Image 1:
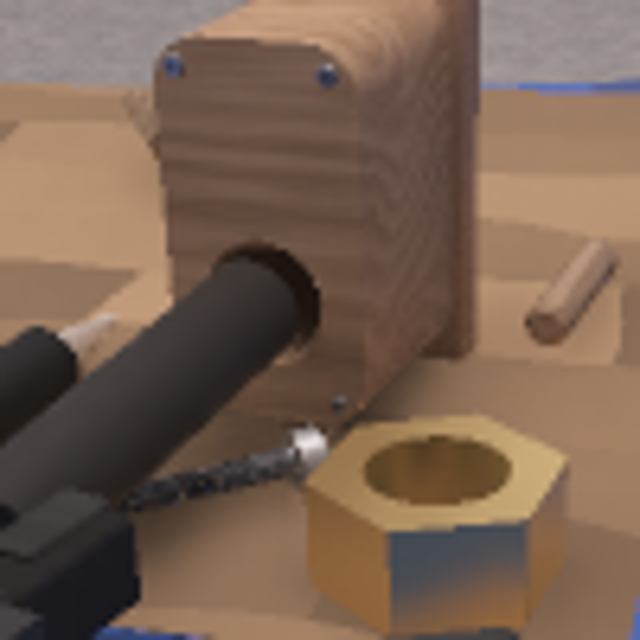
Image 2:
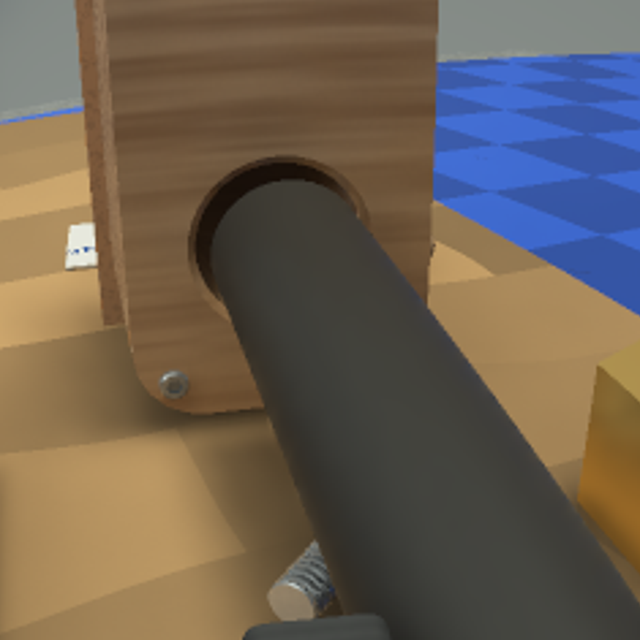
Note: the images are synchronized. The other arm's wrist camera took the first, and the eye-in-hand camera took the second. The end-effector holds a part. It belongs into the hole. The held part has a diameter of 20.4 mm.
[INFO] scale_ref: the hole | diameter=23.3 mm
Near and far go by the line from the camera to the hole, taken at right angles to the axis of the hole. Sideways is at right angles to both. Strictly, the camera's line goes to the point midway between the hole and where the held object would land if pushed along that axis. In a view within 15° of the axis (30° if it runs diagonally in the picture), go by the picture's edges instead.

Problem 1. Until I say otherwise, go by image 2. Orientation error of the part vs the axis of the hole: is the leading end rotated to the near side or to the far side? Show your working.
If it were straight, the part would be seen about 22° from end-on
It's seen about 25° from end-on
Its rear end leans 25 - 22 = 3° to the far side, so its leading end points to the near side
Final answer: Near side
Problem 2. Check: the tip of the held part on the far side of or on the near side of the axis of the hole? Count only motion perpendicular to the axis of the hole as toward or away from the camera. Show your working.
Image 2: leading end at x=287, y=252, hole at x=281, y=246
Image 1: leading end at x=251, y=309, hole at x=264, y=303
Let g be the gap along the axis, d the offset away from image 2's camera, and s the offset to the right in image 2
s ≈ 0.2 mm
In image 2 it looks 1.2 mm out along the axis: 0.37 g + 0.93 d = 1.2
In image 1 it looks 2.7 mm out along the axis: 0.59 g + 0.14 d - 0.8 s = 2.7
Solving: g = 5.0 mm, d = -0.7 mm
Final answer: Near side
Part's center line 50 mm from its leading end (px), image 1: x=117, y=428
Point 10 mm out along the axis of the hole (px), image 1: x=240, y=322
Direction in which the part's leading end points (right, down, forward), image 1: [0.49, -0.52, 0.70]
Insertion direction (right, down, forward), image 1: [0.49, -0.48, 0.72]
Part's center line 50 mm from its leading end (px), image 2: x=399, y=451
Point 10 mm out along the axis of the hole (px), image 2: x=297, y=270
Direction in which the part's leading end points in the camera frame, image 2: [-0.18, -0.62, 0.77]
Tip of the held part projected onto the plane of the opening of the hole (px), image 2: x=280, y=241
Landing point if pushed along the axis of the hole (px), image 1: x=263, y=299
